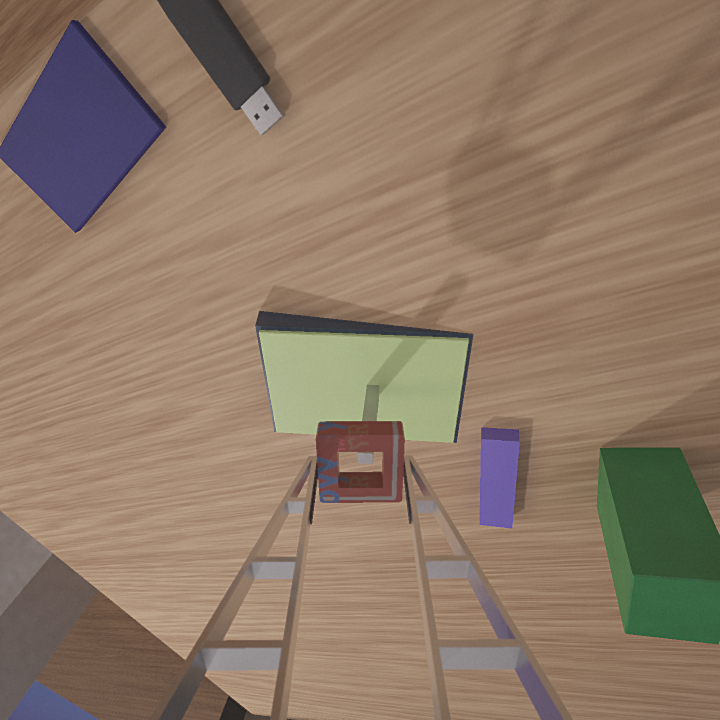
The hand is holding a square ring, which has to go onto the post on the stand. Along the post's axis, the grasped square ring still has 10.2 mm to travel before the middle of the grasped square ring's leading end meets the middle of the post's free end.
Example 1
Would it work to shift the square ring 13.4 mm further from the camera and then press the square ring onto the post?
No. Tilt the square ring's tail end 5 degrees to the left and 10 degrees further from the camera, pivoting on its leading end. Then make that move, and push it straight on.

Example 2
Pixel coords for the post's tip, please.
(365, 458)

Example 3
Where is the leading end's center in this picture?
(360, 454)

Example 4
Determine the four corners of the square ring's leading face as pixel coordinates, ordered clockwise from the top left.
(317, 420), (402, 420), (400, 486), (321, 486)

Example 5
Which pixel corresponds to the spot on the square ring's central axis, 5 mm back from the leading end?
(360, 462)

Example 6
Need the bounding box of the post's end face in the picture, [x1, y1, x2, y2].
[357, 452, 372, 464]

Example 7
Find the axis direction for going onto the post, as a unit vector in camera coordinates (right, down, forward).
[0.10, -0.59, 0.80]

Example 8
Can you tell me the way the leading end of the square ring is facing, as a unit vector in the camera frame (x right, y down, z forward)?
[0.00, -0.45, 0.89]

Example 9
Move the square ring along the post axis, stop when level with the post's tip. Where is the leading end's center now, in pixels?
(362, 436)

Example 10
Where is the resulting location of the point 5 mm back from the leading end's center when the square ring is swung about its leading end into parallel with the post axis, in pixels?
(359, 464)
